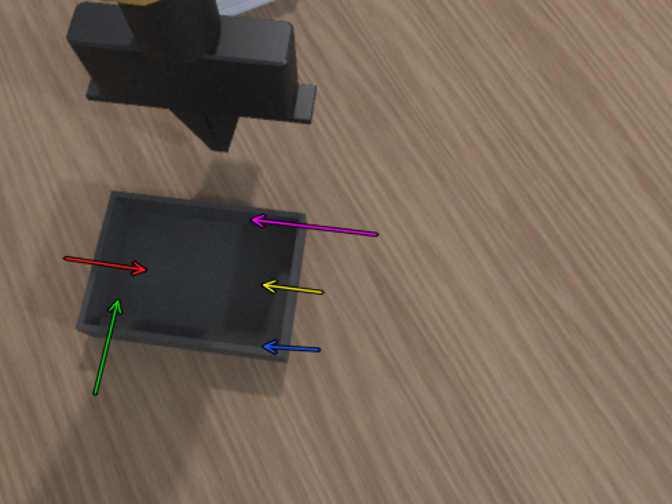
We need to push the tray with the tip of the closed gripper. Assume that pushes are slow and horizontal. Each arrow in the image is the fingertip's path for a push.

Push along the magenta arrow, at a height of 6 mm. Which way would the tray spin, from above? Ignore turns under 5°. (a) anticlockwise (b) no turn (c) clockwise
a
